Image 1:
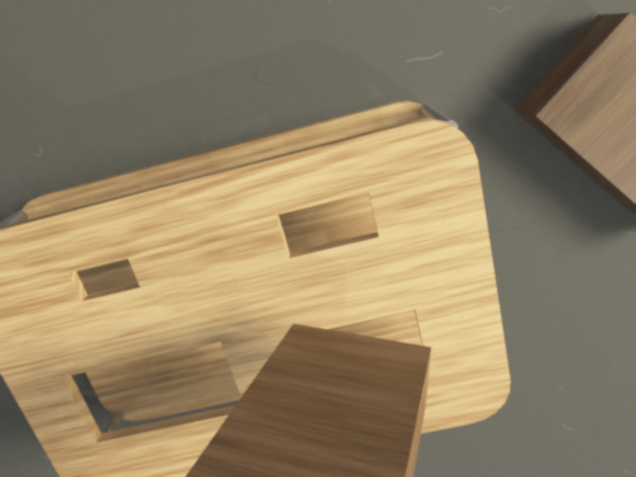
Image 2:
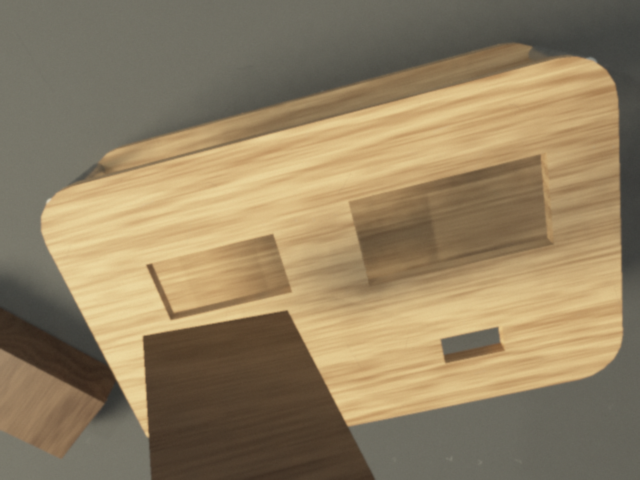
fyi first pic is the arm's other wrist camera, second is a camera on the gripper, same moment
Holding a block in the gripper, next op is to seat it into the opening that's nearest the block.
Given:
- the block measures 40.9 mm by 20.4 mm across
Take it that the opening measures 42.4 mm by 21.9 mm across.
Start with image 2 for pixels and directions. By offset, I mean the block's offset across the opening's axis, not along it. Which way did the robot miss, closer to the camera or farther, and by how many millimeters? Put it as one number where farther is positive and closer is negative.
+9.5 mm

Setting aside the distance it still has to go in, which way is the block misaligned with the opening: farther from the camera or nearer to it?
Farther

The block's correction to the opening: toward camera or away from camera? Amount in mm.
Toward camera, 9.5 mm.

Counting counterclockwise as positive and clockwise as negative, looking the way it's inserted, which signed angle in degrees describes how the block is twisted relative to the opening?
-14.7°

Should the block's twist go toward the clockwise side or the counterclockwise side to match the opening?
counterclockwise

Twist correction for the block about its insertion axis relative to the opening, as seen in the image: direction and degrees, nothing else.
counterclockwise 14.7°

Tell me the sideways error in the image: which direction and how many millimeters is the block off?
Right, 6.0 mm

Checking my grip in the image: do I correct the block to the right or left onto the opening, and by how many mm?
Left, 6.0 mm

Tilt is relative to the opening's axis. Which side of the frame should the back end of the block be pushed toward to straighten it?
Left
